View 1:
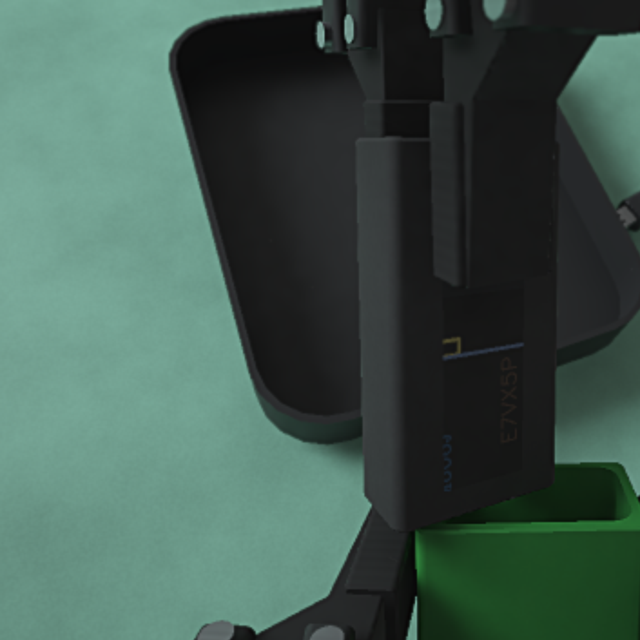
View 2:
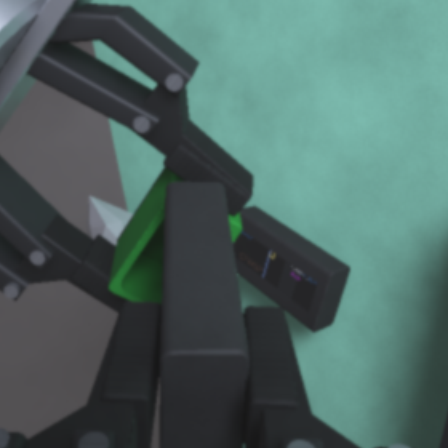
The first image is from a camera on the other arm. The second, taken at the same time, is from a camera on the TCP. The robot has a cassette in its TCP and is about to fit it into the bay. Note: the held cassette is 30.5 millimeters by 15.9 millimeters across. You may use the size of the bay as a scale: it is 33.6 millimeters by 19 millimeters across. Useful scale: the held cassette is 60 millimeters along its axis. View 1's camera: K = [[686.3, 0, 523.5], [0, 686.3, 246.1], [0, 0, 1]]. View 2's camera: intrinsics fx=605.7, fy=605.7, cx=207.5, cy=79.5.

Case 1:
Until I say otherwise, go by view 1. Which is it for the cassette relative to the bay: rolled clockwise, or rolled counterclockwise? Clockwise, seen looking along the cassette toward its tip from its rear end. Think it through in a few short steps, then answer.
Across its tip, its midline runs from (380, 513) to (531, 468)
Matched to the bay, that would run from (375, 491) to (546, 487)
So it's rolled about 30° counterclockwise
So: counterclockwise
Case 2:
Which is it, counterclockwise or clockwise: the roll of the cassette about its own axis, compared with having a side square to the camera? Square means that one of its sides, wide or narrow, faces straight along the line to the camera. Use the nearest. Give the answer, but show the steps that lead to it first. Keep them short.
Across its tip, its midline runs from (380, 513) to (531, 468)
Square to the camera, that would run from (374, 492) to (545, 486)
So it's rolled about 28° counterclockwise
So: counterclockwise
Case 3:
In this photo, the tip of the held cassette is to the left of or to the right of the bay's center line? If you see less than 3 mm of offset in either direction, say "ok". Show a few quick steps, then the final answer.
Tip at (461, 489), bay at (529, 492)
Gap along the axis ≈ 1.3 mm
Pushed straight in, it lands at (461, 496)
Its miss has a component of 68.5 px left
Scale that way ≈ 5.74 px/mm
Offset = 68.5 / 5.74 = 11.9 mm
So: left
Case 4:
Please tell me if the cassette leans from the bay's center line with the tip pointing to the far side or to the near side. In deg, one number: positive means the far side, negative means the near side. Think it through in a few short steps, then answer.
Tip at (461, 489)
30 mm back along its center line: (460, 320)
If it were straight, that would be at (461, 321)
The difference has a component of 0.6 px to the far side
At about 1.57 px/mm, that's 0.6 / 1.57 = 0.4 mm
Its rear end leans asin(0.4 / 30) = 1° that way, so its tip points to the near side
So: -1
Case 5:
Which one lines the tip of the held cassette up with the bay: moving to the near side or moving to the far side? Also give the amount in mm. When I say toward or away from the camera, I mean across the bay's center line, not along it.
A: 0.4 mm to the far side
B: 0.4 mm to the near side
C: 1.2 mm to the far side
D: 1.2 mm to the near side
C
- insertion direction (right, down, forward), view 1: [-0.02, 0.99, 0.15]
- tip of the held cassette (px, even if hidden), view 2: (193, 229)
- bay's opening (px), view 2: (174, 259)
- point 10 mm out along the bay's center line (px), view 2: (173, 282)
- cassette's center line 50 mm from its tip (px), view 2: (200, 374)
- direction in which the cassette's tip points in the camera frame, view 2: [-0.05, -0.34, 0.94]
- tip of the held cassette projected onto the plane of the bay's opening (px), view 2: (193, 227)
